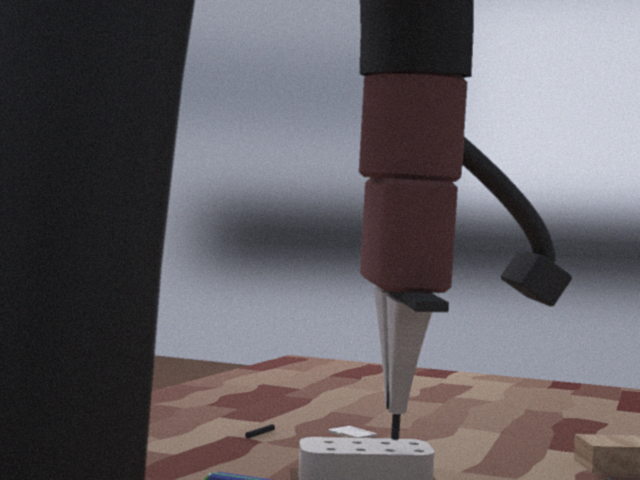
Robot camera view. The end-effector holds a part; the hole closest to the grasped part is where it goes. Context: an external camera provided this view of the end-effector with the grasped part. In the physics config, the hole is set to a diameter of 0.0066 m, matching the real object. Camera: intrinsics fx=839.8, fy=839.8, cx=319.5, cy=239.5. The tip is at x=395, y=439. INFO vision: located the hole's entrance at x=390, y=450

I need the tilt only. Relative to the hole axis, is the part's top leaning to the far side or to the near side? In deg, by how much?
Unclear from this view: somewhere between 21° to the near side and 7° to the far side. I'd look again from closer, or from another side.
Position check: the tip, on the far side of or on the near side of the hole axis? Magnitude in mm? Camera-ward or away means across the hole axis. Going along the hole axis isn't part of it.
Unclear from this view: probably between 5 mm to the near side and 5 mm to the far side. A closer look or another angle would help.
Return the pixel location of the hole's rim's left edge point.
x=384, y=450
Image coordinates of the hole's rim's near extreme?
x=390, y=451
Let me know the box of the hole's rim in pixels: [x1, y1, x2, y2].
[384, 449, 395, 451]
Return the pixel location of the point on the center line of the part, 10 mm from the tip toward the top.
x=395, y=423
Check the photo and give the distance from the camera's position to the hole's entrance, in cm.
53.4 cm
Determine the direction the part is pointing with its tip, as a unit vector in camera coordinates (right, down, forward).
[-0.05, 1.00, 0.08]
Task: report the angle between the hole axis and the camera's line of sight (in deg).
76
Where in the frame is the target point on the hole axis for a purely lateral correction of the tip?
x=390, y=440
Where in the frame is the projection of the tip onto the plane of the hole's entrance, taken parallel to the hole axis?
x=394, y=449
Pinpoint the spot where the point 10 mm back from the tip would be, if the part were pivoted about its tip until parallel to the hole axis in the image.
x=395, y=423
